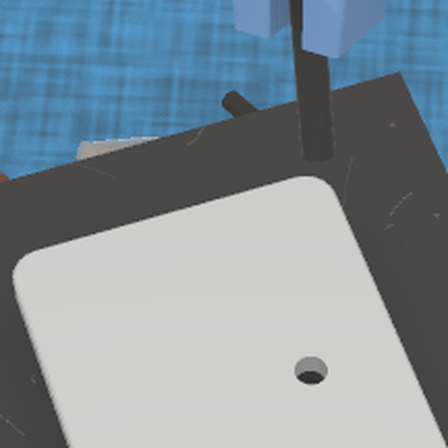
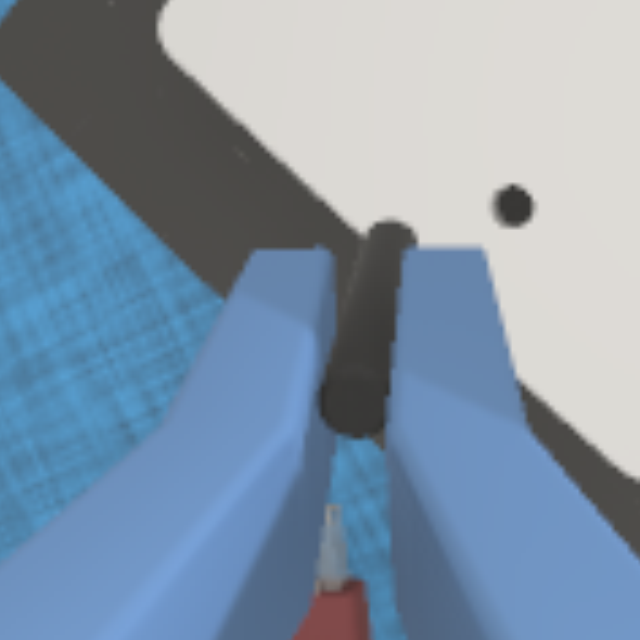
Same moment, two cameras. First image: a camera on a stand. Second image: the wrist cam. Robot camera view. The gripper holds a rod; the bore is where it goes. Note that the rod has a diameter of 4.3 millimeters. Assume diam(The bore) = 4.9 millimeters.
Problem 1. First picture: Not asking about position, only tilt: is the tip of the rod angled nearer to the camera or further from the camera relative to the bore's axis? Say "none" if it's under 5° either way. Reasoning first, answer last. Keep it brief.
Tip at (318, 155)
10 mm back along its center line: (313, 93)
If it were straight, that would be at (320, 107)
The difference has a component of 15.9 px further from the camera
At about 6.42 px/mm, that's 15.9 / 6.42 = 2.5 mm
Its rear end leans asin(2.5 / 10) = 14° that way, so its tip points nearer to the camera
So: nearer

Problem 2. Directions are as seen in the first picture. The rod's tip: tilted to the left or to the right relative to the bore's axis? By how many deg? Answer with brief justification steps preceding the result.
Tip at (318, 155)
10 mm back along its center line: (313, 93)
If it were straight, that would be at (320, 107)
The difference has a component of 7.0 px to the left
At about 8.02 px/mm, that's 7.0 / 8.02 = 0.9 mm
Its rear end leans asin(0.9 / 10) = 5° that way, so its tip points to the right
So: 5° right
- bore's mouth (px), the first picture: (310, 370)
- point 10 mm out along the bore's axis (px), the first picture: (312, 334)
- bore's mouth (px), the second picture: (512, 206)
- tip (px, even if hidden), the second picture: (390, 245)
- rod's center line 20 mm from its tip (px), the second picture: (372, 329)
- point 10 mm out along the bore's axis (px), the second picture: (495, 212)
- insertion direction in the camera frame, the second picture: [0.21, 0.03, 0.98]
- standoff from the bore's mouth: 53.6 mm
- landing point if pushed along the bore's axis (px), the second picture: (512, 205)
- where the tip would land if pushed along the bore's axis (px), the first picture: (310, 371)

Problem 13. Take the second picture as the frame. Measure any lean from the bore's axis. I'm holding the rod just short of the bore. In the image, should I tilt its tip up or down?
Down

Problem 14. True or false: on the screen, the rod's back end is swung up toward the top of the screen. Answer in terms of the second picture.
False

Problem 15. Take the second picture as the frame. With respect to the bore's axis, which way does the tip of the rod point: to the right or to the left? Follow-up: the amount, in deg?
11° left

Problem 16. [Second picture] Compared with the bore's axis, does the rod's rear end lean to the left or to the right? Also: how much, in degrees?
11° right
